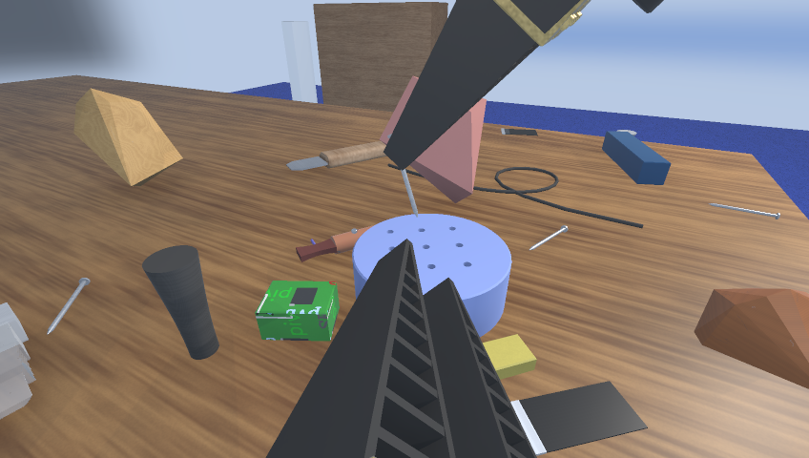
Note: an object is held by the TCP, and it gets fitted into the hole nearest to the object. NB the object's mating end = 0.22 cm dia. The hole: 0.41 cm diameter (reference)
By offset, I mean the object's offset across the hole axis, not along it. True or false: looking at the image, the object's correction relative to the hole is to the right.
True
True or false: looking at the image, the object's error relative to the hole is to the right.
False
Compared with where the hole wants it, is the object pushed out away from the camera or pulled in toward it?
Pushed out
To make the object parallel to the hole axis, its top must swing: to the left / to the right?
right
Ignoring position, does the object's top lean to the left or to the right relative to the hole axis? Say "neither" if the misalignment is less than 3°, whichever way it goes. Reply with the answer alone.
left
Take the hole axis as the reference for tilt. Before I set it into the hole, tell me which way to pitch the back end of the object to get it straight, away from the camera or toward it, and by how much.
Toward the camera by 5°
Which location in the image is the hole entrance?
(425, 246)
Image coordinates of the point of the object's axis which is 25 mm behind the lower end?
(403, 170)
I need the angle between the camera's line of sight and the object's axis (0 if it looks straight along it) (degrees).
69°
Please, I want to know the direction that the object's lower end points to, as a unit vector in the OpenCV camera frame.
[0.28, 0.88, 0.38]
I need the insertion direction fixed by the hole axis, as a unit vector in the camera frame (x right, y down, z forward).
[0.00, 0.87, 0.50]
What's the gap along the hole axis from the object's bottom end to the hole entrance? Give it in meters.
0.0165 m
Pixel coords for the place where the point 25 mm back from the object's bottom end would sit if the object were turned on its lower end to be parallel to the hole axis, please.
(418, 170)
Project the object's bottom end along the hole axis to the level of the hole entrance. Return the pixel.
(416, 244)
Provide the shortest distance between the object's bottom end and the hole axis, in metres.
0.0051 m
